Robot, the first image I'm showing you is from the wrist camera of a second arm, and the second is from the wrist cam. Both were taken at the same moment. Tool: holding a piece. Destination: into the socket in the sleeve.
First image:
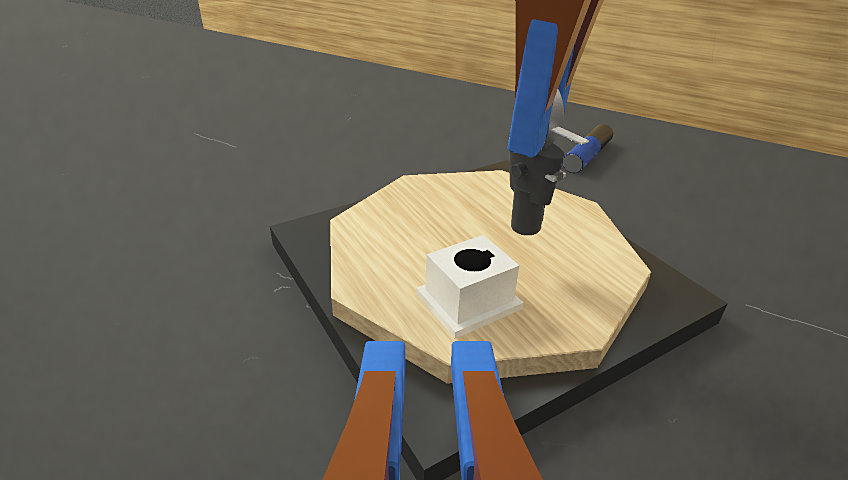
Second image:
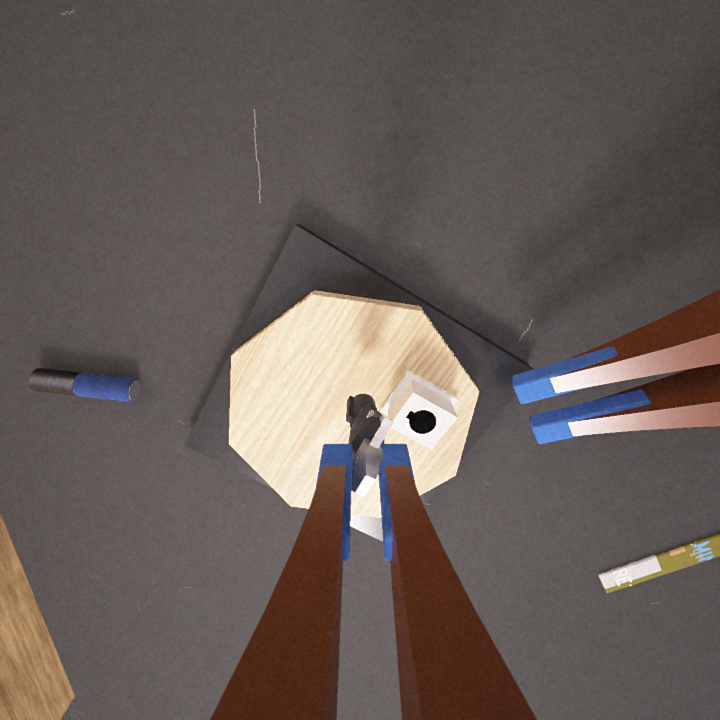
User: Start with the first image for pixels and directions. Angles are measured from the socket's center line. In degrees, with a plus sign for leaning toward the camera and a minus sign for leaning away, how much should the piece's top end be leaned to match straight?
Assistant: -2°
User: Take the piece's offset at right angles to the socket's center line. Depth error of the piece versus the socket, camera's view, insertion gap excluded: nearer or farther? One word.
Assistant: farther
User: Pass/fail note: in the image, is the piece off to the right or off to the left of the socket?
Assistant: Off to the right
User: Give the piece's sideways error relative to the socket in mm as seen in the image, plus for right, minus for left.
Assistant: +14.0 mm
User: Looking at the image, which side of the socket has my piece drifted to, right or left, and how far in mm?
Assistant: Right, 14.0 mm
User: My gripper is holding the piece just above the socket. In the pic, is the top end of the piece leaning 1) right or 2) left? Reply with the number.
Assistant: 2
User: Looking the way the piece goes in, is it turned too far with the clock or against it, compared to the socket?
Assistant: Against it
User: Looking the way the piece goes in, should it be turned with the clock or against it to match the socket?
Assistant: With it
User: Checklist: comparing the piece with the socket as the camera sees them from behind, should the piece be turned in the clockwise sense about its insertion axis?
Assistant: Yes
